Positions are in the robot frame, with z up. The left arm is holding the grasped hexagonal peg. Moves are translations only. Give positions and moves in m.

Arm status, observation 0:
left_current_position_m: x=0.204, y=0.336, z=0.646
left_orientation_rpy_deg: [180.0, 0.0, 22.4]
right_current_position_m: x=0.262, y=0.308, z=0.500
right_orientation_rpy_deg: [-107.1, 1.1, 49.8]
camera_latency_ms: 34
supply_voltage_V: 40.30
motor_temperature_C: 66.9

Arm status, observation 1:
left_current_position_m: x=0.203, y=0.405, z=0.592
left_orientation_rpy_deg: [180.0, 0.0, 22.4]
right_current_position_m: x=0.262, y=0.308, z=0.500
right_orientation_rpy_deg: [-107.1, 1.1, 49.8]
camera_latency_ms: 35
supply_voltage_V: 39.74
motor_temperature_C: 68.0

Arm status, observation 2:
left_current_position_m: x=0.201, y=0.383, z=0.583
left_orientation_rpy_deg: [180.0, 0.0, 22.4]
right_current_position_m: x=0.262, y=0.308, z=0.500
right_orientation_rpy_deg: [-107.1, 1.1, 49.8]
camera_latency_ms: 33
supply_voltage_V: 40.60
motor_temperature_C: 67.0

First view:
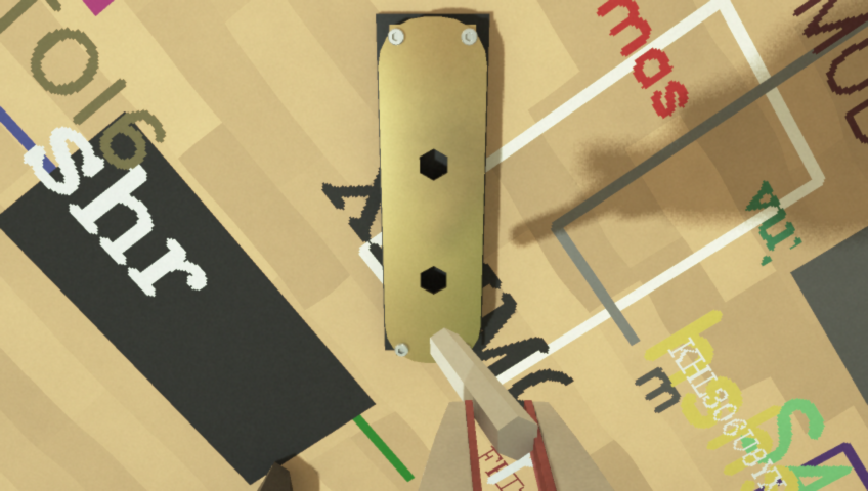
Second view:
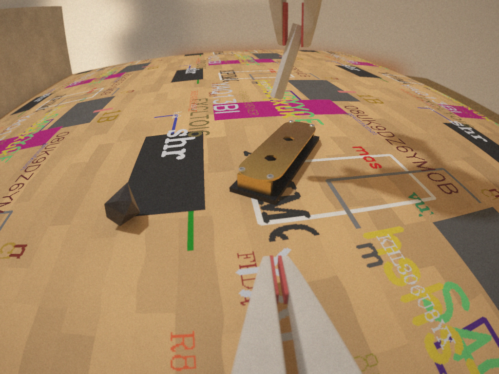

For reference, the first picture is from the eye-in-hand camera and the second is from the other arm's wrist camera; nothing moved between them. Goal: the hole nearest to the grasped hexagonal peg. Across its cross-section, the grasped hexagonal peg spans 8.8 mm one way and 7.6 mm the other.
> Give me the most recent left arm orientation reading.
[180.0, 0.0, 22.4]
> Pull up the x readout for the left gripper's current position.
0.201 m
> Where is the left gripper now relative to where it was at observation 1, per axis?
x=-0.002, y=-0.022, z=-0.009
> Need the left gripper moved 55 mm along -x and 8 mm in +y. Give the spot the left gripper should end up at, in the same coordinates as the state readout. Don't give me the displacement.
x=0.146, y=0.391, z=0.583
